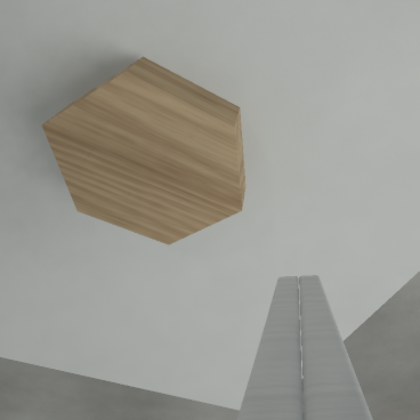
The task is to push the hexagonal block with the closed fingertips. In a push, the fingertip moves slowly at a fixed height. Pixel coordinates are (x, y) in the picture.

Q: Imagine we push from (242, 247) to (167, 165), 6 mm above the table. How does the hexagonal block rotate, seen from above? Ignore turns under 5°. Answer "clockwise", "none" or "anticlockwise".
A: none
